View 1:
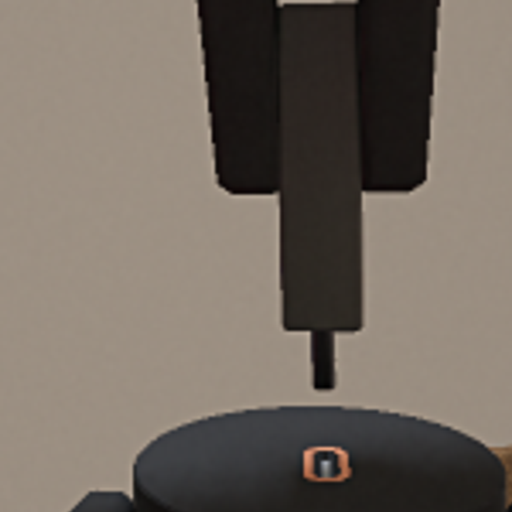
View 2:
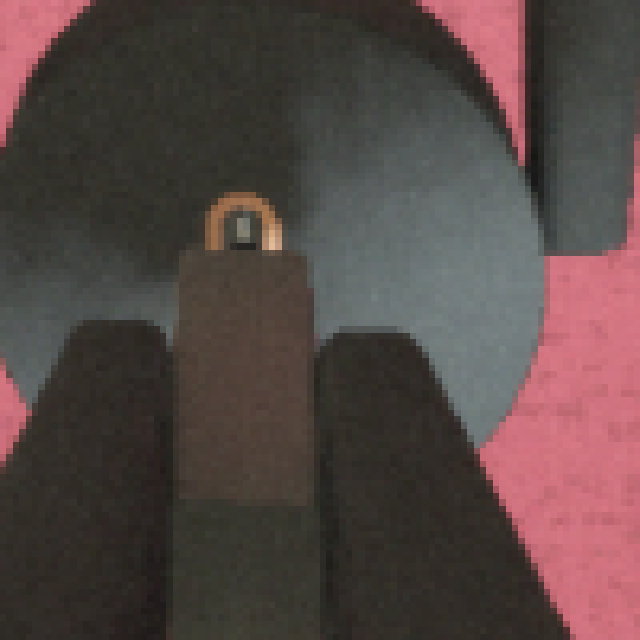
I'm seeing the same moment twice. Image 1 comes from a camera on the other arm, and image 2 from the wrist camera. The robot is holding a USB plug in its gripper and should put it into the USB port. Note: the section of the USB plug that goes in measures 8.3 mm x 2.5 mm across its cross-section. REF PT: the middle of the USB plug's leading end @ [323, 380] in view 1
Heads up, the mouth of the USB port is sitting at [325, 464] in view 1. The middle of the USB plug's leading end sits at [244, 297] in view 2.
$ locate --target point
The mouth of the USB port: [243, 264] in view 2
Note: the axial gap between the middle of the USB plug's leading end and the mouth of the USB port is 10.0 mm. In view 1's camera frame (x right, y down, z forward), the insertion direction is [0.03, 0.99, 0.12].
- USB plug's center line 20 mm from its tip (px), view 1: [320, 199]
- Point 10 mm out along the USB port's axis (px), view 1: [324, 376]
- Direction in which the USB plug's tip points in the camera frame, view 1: [0.03, 0.99, 0.12]
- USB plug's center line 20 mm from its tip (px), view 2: [244, 428]
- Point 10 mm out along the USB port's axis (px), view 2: [243, 320]
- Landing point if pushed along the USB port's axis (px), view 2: [244, 242]
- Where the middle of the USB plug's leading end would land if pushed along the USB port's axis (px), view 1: [325, 469]
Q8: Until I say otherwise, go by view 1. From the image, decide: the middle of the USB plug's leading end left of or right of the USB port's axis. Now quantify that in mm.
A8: 0.1 mm left
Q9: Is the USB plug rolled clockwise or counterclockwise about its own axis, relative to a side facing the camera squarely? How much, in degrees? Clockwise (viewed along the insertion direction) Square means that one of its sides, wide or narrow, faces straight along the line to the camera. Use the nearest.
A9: 0°
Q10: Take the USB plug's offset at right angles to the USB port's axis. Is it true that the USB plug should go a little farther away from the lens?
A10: Yes
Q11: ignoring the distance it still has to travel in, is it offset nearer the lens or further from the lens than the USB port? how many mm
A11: nearer the lens, 1.7 mm
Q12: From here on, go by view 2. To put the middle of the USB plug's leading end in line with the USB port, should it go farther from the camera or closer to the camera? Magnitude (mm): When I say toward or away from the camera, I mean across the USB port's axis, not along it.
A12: 1.7 mm farther
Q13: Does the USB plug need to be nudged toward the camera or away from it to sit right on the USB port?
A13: Away from it
